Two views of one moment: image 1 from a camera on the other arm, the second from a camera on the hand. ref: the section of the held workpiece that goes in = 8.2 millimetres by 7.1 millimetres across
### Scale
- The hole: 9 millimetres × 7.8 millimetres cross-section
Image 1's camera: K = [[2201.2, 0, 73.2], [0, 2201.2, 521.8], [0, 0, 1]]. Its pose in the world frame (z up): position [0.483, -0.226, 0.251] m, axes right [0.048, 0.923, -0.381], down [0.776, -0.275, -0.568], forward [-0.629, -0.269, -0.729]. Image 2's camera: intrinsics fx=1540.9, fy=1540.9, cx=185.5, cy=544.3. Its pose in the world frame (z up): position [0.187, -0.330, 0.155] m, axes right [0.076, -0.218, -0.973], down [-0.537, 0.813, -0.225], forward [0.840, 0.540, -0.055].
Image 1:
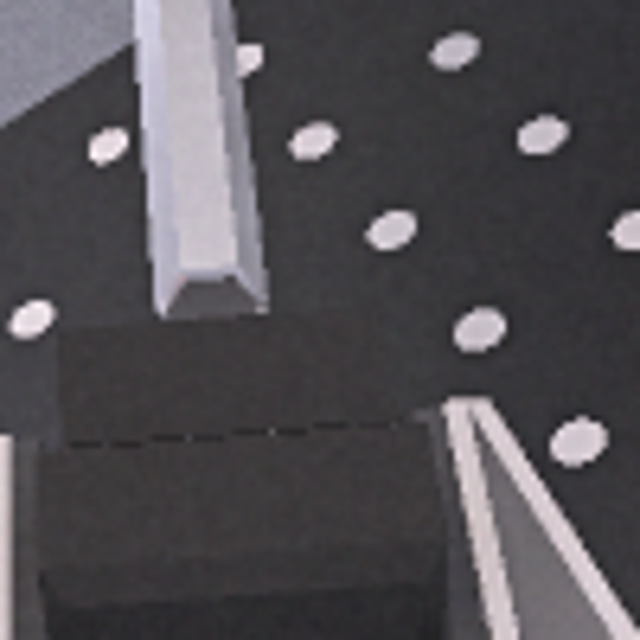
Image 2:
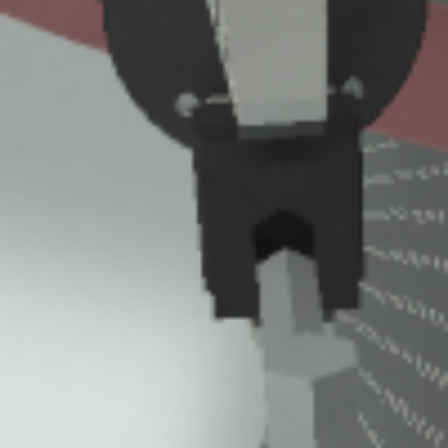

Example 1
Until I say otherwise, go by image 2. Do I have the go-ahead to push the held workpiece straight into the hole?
Yes. It's lined up and straight, so guide it straight in.

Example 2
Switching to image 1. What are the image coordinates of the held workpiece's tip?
(212, 309)

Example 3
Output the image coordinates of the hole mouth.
(223, 423)

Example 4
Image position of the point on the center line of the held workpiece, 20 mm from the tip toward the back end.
(195, 139)

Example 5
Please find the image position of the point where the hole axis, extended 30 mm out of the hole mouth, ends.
(196, 153)

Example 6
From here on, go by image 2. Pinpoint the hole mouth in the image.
(283, 241)

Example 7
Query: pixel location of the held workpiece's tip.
(286, 277)

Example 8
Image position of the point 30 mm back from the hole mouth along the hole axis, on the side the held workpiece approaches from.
(293, 340)

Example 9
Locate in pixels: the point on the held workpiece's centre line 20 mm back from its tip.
(293, 347)

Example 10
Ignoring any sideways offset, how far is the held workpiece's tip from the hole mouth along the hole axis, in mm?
11.8 mm

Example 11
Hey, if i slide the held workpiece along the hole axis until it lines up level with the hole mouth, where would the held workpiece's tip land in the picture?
(283, 241)

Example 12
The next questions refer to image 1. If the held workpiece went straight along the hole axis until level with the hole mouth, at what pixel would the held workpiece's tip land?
(223, 423)

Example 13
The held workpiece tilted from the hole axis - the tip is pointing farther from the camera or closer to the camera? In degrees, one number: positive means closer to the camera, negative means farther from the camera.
0
